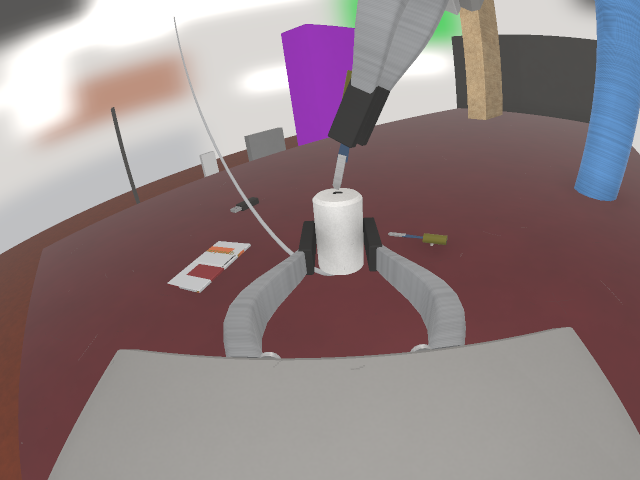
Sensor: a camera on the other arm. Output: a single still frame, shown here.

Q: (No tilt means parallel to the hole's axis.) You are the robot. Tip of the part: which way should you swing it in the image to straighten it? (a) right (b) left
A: a

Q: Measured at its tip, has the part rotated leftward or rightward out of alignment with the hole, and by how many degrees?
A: Leftward, 14°

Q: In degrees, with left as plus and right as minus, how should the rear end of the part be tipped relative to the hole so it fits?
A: +14°
